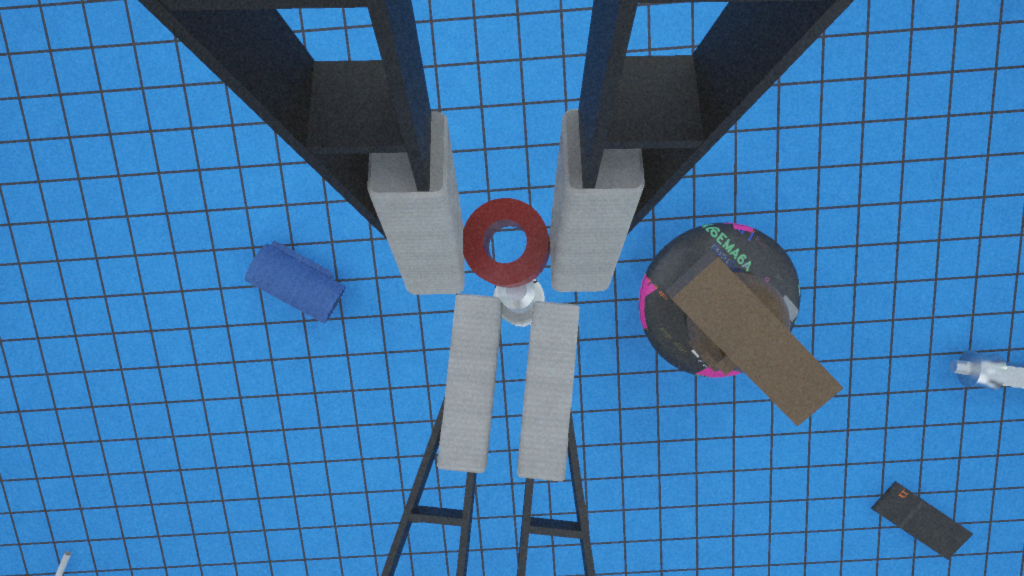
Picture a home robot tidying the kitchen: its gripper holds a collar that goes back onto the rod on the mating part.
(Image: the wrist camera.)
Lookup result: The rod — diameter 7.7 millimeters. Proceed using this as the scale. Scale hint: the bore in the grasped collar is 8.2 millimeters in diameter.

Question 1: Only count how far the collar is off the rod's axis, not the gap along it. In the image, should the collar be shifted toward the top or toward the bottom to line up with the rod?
Toward the bottom
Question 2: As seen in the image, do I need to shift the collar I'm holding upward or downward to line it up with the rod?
downward
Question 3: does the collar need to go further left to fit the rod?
no
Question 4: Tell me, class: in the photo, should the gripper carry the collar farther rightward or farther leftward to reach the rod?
It should carry it farther rightward.
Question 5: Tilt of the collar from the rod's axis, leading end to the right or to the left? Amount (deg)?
Right, 4°
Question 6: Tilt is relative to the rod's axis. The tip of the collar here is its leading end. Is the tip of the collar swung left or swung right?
It's swung right.
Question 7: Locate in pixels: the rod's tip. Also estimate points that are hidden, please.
[516, 290]
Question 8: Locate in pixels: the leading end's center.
[509, 247]
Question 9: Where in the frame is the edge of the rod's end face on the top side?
[516, 279]
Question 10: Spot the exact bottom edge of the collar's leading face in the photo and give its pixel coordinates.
[509, 287]
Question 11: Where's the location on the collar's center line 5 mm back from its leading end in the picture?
[507, 244]
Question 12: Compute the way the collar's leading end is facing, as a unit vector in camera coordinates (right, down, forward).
[0.09, 0.06, 0.99]
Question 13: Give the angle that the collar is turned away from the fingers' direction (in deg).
18°
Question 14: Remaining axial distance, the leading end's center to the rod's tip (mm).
Can't tell exactly from nearly end-on: about 0 to 16 mm. A look from the side would help.
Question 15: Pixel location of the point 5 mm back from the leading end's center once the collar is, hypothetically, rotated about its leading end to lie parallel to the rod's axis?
[508, 244]
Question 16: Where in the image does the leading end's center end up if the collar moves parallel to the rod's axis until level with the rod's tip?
[509, 248]
